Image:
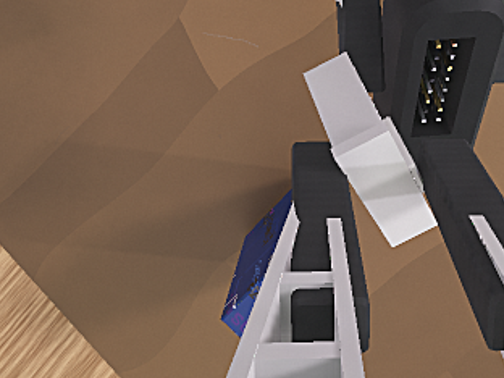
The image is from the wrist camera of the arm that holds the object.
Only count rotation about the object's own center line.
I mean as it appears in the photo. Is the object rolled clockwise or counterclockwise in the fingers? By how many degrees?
23.3 degrees counterclockwise

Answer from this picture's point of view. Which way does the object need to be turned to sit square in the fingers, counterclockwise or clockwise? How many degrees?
23.3 degrees clockwise

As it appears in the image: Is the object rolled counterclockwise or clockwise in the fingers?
Counterclockwise
